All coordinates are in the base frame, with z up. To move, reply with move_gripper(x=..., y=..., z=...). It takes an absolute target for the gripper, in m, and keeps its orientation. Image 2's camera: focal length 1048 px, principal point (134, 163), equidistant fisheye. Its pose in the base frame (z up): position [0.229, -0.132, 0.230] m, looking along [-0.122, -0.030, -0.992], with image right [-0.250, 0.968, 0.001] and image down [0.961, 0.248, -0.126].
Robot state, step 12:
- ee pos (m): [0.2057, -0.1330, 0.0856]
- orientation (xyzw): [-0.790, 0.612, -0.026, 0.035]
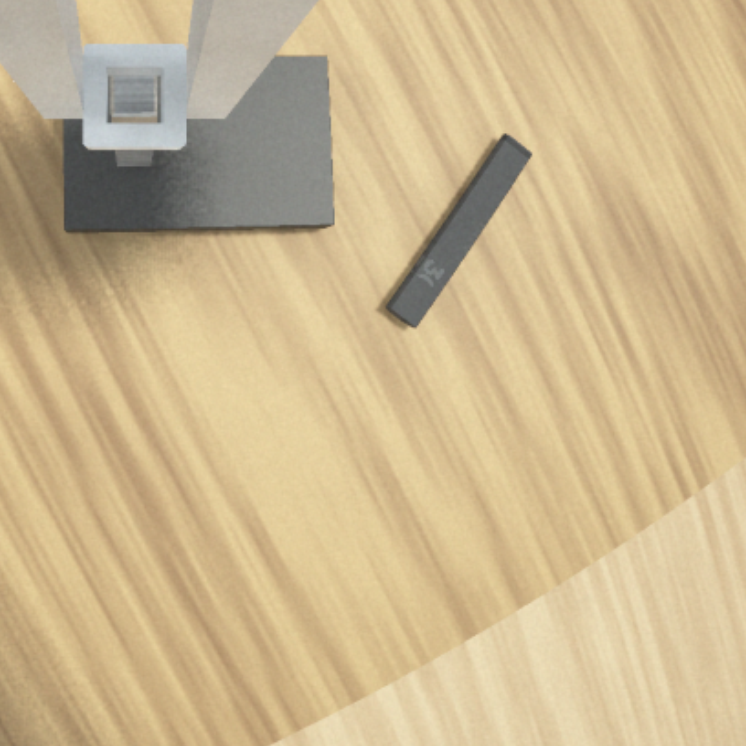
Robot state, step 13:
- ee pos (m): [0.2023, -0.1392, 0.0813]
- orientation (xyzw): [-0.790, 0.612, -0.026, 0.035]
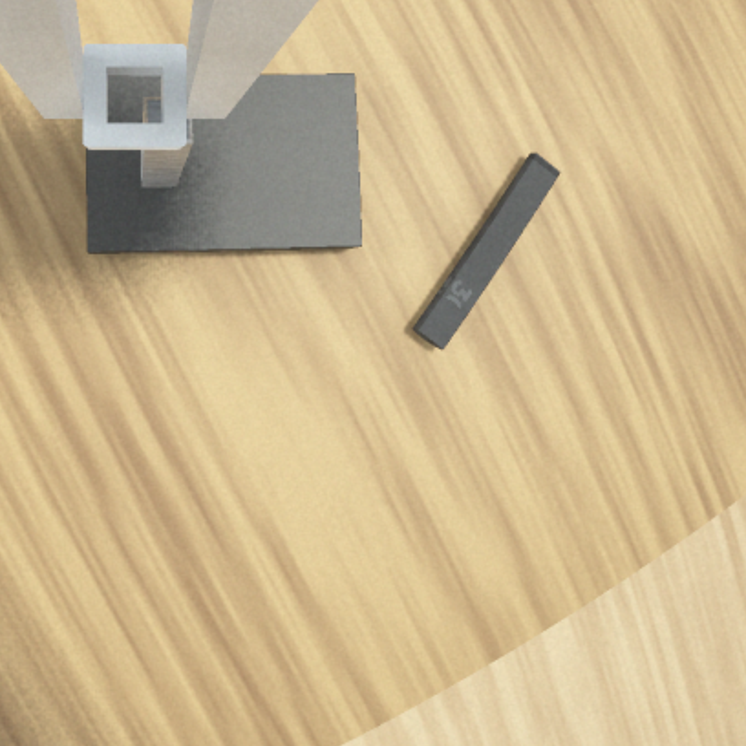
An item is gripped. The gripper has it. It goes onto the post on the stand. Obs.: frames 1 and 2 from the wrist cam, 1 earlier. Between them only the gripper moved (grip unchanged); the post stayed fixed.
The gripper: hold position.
move_gripper(x=0.2023, y=-0.1392, z=0.0813)

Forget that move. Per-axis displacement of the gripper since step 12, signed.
[-0.0034, -0.0062, -0.0043]

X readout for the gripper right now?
0.2023
